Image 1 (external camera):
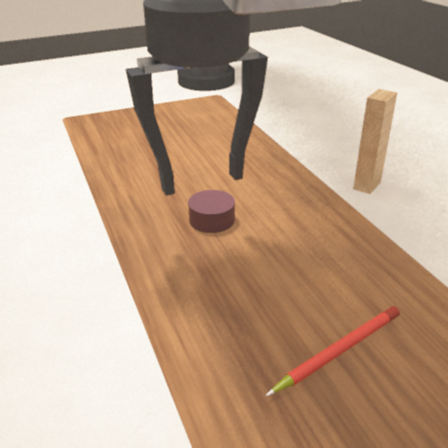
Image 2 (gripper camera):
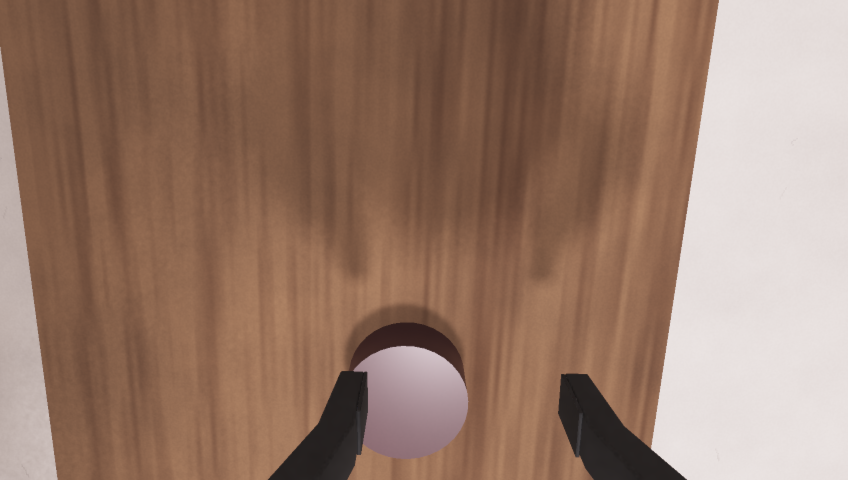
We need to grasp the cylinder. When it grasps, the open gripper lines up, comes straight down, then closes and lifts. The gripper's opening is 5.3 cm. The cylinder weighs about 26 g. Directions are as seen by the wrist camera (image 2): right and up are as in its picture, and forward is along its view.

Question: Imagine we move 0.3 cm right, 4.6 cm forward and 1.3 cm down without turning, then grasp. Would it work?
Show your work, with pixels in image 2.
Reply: Open fingertips: (387, 395) and (538, 397)
Their height above the table: 1.3 cm
Way in: a finger hits the cylinder at (386, 420).
Answer: No.

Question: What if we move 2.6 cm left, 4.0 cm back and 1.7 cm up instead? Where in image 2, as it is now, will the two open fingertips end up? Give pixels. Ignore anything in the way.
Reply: (225, 360) and (476, 362)

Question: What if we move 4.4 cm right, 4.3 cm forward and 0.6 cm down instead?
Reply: (506, 379) and (659, 381)
